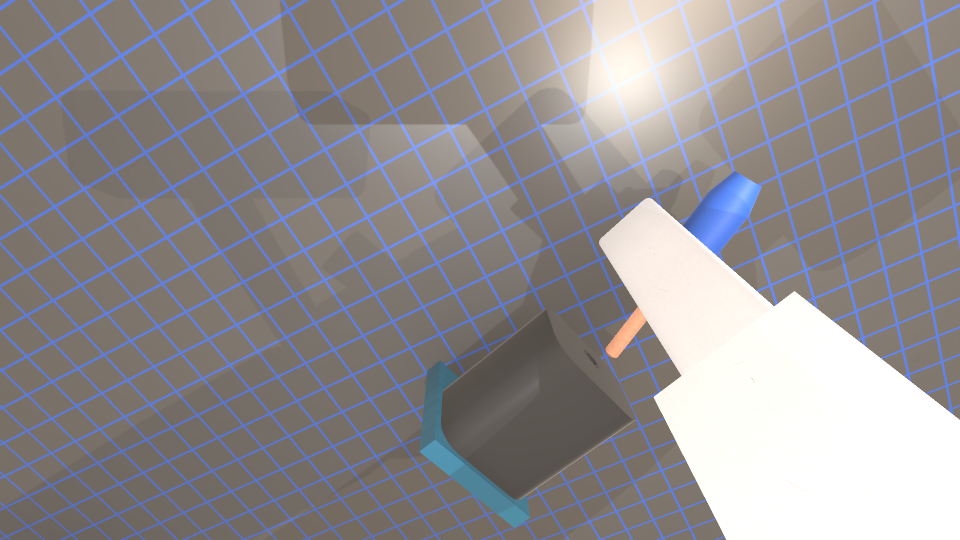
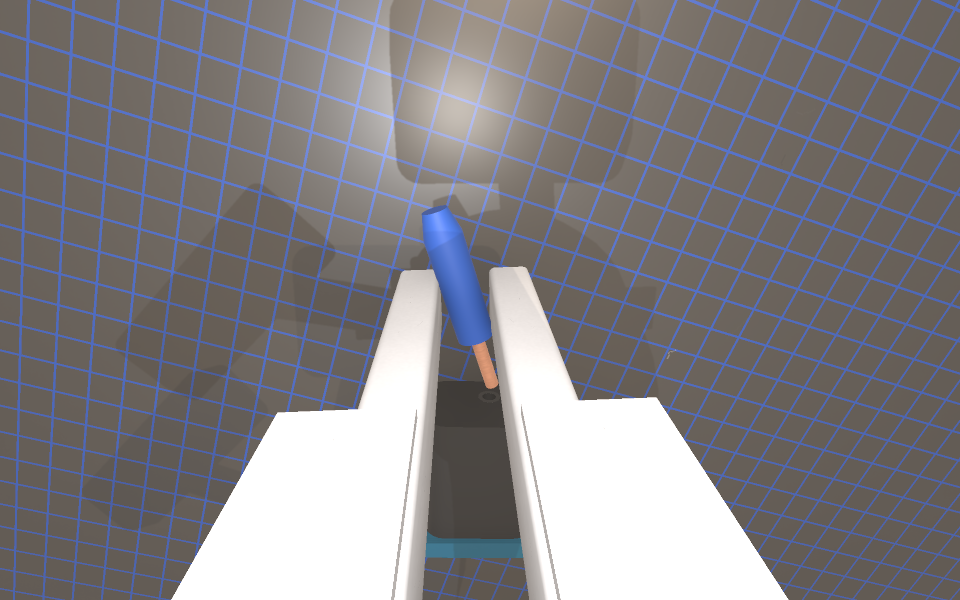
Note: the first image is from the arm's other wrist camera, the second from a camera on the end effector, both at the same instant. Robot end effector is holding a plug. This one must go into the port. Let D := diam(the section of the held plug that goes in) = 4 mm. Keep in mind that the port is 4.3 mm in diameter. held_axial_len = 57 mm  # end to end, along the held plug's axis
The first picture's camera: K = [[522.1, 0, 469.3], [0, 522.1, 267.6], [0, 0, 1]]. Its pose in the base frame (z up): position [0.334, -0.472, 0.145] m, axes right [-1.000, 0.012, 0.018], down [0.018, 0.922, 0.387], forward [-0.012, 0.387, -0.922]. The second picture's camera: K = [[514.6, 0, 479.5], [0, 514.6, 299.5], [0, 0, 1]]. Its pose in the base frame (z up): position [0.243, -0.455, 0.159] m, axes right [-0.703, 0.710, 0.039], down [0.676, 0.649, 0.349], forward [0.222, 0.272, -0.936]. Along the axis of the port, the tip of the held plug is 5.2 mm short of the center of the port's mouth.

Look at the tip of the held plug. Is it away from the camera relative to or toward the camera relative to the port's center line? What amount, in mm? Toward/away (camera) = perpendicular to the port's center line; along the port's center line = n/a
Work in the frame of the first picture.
toward, 1.7 mm

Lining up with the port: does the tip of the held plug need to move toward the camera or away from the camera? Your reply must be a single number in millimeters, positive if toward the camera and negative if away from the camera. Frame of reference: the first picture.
-1.7

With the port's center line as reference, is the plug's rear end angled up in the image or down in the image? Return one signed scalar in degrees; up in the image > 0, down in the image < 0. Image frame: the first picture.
14

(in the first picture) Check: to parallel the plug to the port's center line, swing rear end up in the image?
no

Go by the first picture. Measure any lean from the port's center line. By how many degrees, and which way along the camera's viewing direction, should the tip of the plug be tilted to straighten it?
13° toward the camera

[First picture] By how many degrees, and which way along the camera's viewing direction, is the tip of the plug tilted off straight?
13° away from the camera
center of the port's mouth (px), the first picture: [591, 359]
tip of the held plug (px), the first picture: [610, 354]
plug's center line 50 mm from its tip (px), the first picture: [729, 202]
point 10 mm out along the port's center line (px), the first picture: [620, 338]
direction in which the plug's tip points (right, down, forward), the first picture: [-0.47, 0.80, 0.38]
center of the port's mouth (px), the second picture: [489, 396]
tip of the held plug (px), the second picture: [492, 386]
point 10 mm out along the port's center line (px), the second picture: [490, 368]
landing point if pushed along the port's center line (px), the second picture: [491, 400]
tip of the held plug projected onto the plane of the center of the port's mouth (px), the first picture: [595, 365]

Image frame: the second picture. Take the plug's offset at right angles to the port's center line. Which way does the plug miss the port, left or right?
right
